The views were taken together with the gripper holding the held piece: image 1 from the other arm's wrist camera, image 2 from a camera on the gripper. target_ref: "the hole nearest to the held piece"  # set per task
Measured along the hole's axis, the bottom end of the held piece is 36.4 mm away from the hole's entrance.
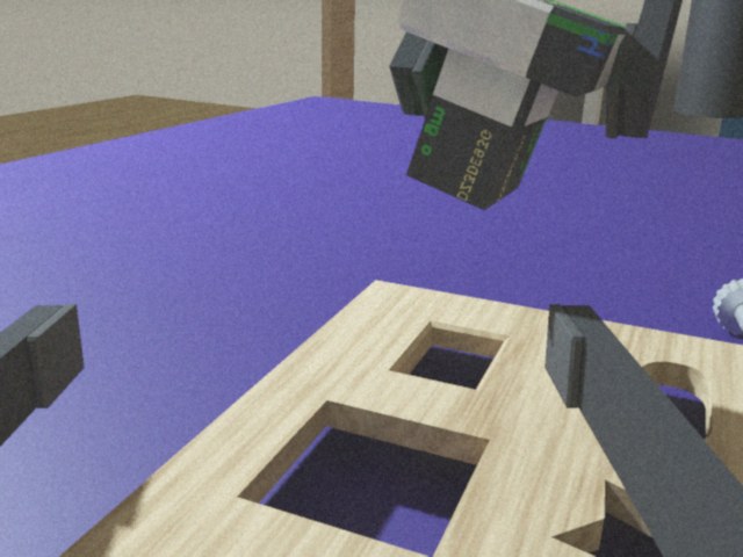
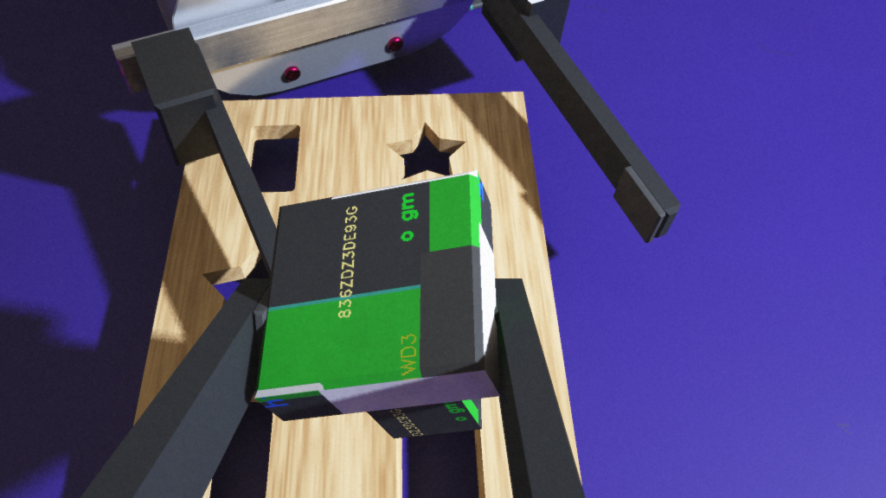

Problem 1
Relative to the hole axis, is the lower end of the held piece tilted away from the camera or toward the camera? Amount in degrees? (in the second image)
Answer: 3° away
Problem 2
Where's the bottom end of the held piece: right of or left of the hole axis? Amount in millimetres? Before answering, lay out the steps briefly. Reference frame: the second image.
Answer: Lower end at (437, 371), hole at (438, 447)
Gap along the axis ≈ 36.4 mm
Pushed straight in, it lands at (438, 447)
Its miss has a component of 0.6 px left
Scale that way ≈ 4.6 px/mm
Offset = 0.6 / 4.6 = 0.1 mm
Answer: 0.1 mm left
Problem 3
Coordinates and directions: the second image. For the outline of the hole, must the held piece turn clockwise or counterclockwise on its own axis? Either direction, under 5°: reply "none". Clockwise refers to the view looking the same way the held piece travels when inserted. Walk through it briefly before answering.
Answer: Across its lower end, its midline runs from (395, 376) to (479, 365)
Matched to the hole, that would run from (395, 378) to (479, 363)
So it's rolled about 3° clockwise
Answer: none
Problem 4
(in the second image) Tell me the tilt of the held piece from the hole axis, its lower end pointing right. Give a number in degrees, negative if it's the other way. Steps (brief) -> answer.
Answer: Lower end at (437, 371)
30 mm back along its center line: (379, 291)
If it were straight, that would be at (435, 278)
The difference has a component of 56.0 px left
At about 6.73 px/mm, that's 56.0 / 6.73 = 8.3 mm
Its rear end leans asin(8.3 / 30) = 16° that way, so its lower end points right
Answer: +16
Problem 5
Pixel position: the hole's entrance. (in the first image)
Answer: (452, 352)
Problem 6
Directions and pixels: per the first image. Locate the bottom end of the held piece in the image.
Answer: (465, 182)
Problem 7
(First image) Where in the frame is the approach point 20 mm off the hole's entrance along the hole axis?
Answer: (458, 262)
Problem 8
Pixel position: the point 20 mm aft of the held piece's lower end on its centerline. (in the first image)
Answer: (503, 80)
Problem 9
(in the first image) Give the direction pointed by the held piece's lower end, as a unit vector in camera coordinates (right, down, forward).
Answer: [-0.29, 0.86, 0.42]
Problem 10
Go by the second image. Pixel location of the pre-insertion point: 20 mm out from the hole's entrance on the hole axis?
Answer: (438, 409)
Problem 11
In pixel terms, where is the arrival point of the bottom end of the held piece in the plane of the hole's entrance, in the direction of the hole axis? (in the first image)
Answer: (452, 352)
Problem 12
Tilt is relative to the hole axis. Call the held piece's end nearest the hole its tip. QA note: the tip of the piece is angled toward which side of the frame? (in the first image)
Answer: Left
